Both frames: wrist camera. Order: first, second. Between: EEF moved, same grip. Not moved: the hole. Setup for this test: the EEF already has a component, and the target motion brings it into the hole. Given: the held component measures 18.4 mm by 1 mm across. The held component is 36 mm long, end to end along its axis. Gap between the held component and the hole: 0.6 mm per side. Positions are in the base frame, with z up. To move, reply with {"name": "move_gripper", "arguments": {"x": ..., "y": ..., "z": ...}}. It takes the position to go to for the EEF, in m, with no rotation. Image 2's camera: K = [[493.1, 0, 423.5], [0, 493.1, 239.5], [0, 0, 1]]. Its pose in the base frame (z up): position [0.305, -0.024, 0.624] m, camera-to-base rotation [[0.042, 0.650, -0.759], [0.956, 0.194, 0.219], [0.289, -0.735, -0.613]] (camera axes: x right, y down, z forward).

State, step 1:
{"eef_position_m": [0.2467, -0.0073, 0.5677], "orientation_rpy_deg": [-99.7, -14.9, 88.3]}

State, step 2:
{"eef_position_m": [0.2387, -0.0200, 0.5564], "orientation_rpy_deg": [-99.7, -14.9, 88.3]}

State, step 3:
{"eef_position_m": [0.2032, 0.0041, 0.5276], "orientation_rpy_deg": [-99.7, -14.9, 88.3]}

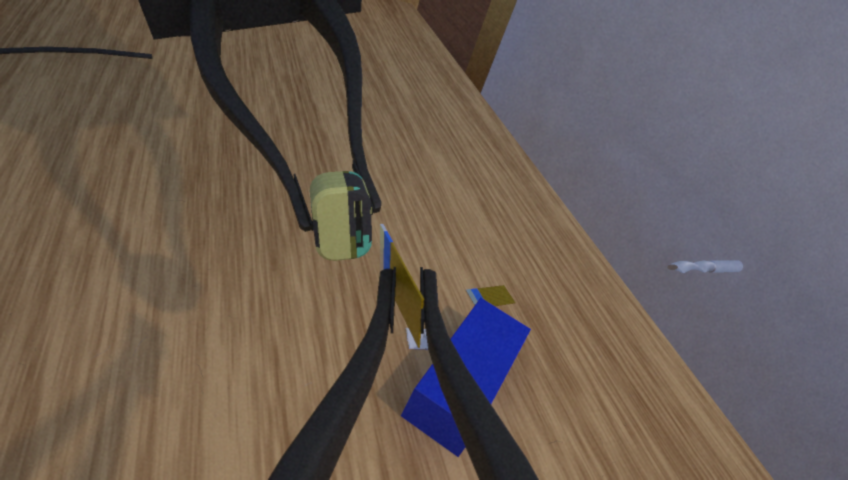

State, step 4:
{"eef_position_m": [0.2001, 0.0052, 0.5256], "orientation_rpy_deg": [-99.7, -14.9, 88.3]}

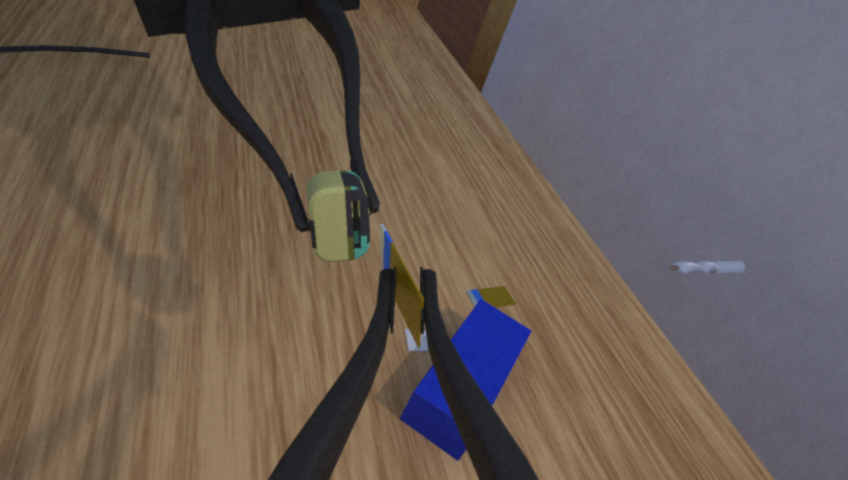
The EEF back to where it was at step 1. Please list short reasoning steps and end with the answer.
Now at [0.2001, 0.0052, 0.5256]
Move by [0.0466, -0.0125, 0.0421]
x: 0.2001 + 0.0466 = 0.2467
y: 0.0052 - 0.0125 = -0.0073
z: 0.5256 + 0.0421 = 0.5677
Answer: {"name": "move_gripper", "arguments": {"x": 0.2467, "y": -0.0073, "z": 0.5677}}
